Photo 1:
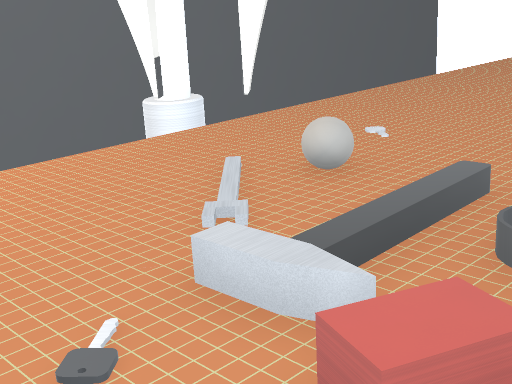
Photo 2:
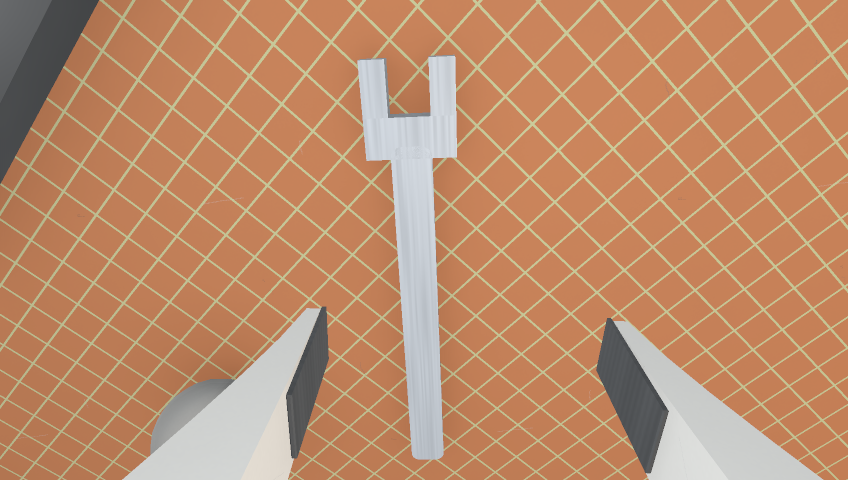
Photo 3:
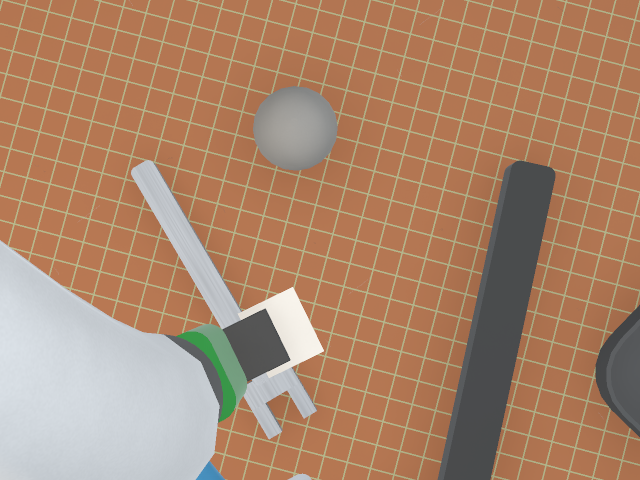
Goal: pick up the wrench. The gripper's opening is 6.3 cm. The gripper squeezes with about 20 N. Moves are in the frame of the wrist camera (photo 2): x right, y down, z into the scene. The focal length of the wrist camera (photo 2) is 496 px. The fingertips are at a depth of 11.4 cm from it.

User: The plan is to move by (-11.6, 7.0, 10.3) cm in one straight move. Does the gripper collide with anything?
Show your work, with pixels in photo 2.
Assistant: Path of the gripper's tip: (464, 338) to (179, 451)
Height above the table: 8.5 cm to 2.0 cm
After 15.4 cm, a finger hits the ball at (269, 449).
Answer: Yes.

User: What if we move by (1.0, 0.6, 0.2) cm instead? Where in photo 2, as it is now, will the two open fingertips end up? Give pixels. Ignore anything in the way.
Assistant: (372, 359) and (641, 370)

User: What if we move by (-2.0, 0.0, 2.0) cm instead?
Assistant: (269, 318) and (501, 328)

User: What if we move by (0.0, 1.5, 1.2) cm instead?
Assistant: (336, 384) and (584, 394)

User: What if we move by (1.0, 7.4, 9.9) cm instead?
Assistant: (395, 462) and (541, 468)
